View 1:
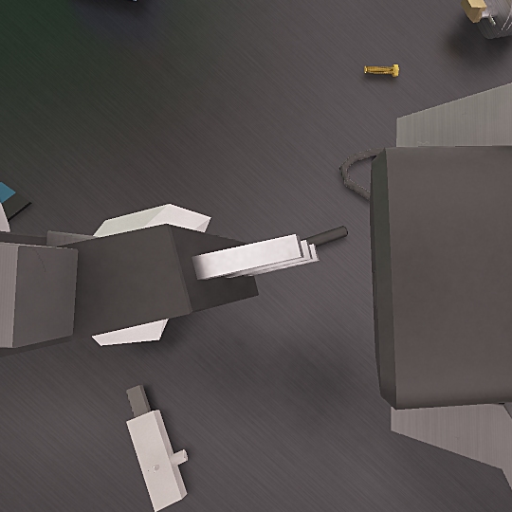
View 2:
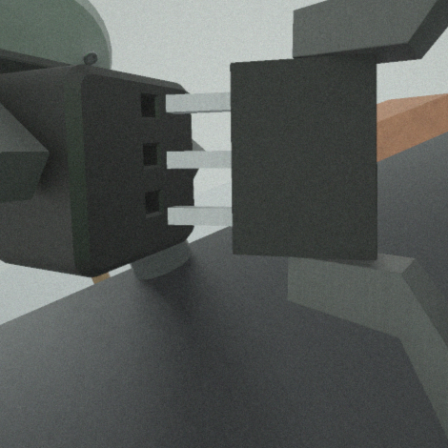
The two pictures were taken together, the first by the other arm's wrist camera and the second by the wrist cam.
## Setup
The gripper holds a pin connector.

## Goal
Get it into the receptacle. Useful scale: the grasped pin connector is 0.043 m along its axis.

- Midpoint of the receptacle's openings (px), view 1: (374, 288)
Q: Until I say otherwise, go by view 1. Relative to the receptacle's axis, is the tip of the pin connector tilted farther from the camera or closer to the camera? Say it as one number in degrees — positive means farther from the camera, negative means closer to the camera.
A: 1
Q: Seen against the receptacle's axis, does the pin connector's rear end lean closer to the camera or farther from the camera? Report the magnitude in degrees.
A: Closer, 1°
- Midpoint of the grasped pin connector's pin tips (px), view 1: (309, 249)
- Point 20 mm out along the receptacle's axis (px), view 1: (268, 293)
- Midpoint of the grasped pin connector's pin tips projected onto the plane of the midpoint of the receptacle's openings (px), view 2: (128, 159)
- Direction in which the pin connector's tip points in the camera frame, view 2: [-0.98, 0.01, 0.21]
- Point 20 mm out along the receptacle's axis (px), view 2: (221, 155)
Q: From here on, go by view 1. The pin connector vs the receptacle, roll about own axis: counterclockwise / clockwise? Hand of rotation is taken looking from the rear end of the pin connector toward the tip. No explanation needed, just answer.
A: Clockwise
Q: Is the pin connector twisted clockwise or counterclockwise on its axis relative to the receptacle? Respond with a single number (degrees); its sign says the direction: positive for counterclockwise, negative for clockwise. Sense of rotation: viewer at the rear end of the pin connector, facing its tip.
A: -3
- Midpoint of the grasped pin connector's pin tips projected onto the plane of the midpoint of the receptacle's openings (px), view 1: (372, 247)
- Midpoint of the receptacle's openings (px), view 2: (152, 155)
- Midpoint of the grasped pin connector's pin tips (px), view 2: (171, 160)
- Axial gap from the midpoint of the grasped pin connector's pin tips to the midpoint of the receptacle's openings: 12 mm
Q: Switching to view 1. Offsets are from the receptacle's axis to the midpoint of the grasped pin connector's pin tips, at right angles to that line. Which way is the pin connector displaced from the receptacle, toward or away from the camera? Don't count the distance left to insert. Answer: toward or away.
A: away
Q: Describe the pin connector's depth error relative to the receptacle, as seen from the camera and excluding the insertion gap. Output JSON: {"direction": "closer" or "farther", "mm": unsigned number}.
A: {"direction": "farther", "mm": 1}
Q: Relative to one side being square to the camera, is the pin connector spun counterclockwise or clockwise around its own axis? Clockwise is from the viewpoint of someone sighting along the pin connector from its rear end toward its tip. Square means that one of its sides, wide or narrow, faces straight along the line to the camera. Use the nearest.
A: Counterclockwise
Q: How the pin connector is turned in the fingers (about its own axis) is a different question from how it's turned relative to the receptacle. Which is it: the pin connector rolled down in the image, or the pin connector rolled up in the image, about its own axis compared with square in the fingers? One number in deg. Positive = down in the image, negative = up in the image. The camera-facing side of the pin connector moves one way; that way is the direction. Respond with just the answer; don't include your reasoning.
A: 0
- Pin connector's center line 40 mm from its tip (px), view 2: (358, 157)
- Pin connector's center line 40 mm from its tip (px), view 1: (93, 297)
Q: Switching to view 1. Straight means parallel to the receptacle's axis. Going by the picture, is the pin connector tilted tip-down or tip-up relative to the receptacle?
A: tip-up
